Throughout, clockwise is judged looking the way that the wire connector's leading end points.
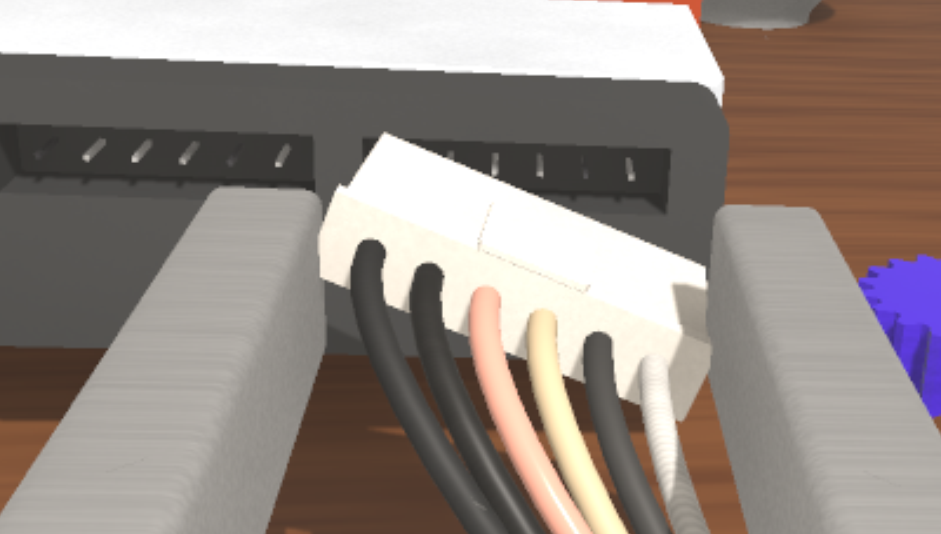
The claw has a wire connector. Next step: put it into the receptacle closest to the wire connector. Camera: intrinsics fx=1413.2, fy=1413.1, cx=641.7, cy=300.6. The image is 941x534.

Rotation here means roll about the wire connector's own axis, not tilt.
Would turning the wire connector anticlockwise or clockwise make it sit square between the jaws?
Anticlockwise

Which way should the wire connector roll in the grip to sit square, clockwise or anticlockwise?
Anticlockwise
